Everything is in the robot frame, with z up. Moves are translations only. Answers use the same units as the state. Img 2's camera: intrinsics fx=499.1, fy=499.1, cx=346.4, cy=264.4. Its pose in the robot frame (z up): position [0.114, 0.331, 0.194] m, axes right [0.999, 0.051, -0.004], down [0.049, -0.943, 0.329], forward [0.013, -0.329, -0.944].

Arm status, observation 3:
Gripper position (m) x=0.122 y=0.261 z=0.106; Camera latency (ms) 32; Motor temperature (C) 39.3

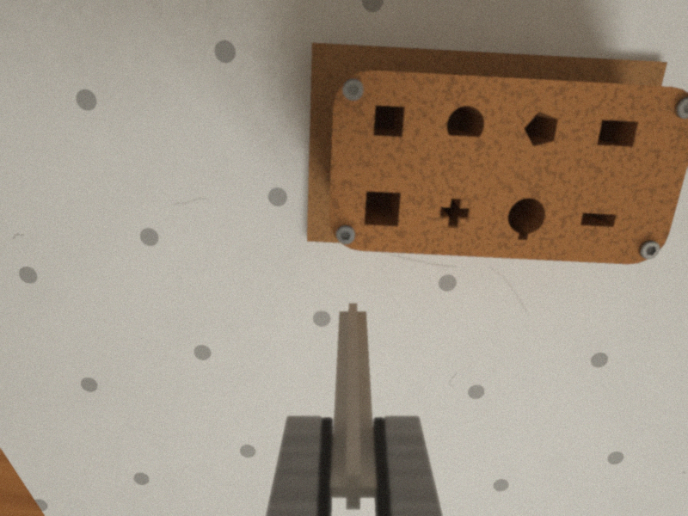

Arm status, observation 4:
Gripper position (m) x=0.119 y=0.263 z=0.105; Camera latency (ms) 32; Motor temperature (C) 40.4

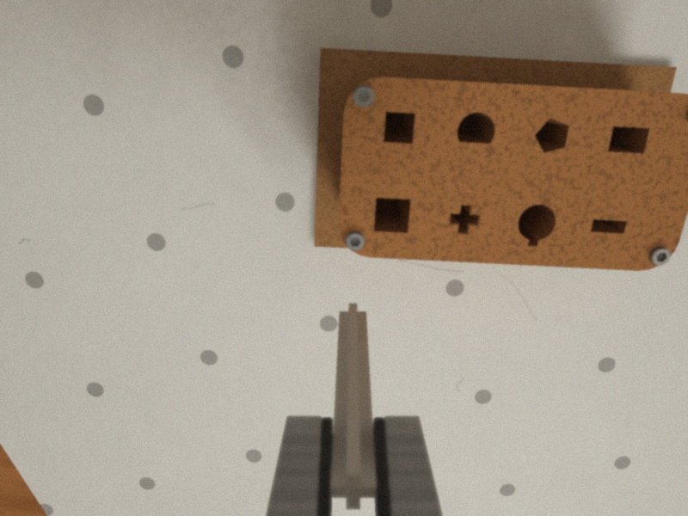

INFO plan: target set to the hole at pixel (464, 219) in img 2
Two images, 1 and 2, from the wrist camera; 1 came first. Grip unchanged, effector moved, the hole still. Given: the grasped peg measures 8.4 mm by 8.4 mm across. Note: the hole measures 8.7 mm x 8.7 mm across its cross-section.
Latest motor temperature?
40.4 C
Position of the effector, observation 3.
x=0.122 y=0.261 z=0.106
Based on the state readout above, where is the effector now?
x=0.119 y=0.263 z=0.105
